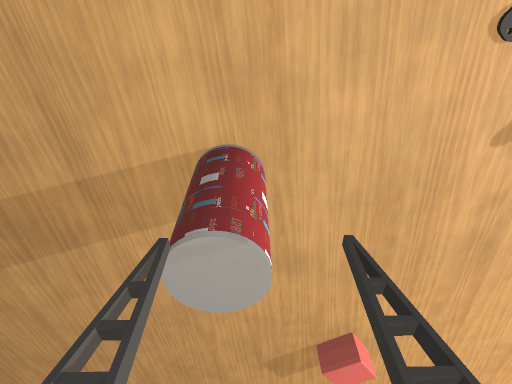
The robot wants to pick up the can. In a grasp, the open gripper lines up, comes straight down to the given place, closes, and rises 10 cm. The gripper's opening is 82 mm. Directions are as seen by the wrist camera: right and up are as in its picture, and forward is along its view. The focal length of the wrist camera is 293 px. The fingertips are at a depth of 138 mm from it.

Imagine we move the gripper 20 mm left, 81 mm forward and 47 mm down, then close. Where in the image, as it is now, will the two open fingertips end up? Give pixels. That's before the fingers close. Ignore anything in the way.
(174, 287) and (283, 285)

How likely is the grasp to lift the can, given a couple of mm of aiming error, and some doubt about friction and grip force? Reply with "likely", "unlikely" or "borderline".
unlikely

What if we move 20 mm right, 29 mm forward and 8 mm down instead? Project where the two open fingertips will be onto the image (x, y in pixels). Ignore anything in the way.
(219, 247) and (363, 245)

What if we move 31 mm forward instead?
(185, 234) and (327, 231)

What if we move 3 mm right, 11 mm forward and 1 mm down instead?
(182, 241) and (343, 239)

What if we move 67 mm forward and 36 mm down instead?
(197, 277) and (314, 275)

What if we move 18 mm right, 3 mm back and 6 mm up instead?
(206, 231) and (382, 228)

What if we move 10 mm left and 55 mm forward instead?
(178, 228) and (302, 226)

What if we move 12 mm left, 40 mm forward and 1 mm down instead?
(169, 233) and (303, 230)

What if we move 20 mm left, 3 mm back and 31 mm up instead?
(123, 177) and (300, 174)
